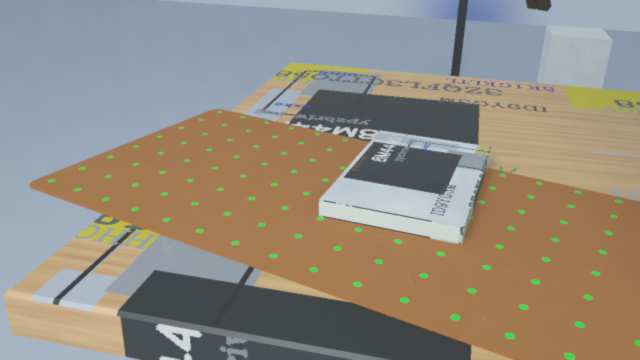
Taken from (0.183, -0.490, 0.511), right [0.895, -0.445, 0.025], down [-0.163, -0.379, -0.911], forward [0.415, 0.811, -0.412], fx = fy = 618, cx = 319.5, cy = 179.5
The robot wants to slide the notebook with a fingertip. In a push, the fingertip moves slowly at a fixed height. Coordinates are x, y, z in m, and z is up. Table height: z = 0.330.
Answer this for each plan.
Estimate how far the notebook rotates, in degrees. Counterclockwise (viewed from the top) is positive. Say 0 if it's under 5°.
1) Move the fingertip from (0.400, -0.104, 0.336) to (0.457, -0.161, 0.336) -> -39
